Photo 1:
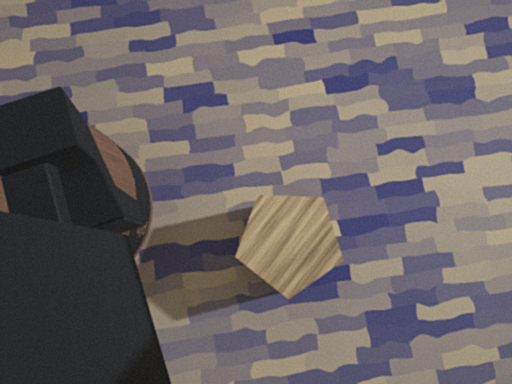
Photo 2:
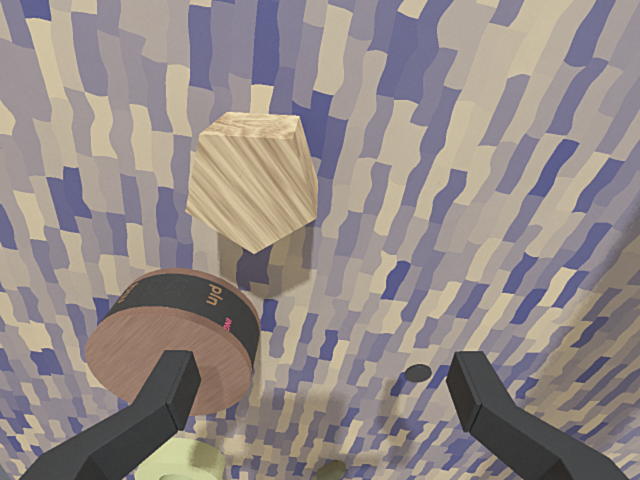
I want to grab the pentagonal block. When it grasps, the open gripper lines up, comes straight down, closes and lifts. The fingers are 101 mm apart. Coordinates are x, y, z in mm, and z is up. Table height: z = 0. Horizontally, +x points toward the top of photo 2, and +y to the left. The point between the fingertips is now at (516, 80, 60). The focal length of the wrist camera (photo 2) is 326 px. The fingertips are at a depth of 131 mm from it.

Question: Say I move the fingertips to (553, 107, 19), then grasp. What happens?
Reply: It slips out as the fingers close.

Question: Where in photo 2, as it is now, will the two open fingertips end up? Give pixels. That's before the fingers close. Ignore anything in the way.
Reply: (151, 233) and (376, 233)
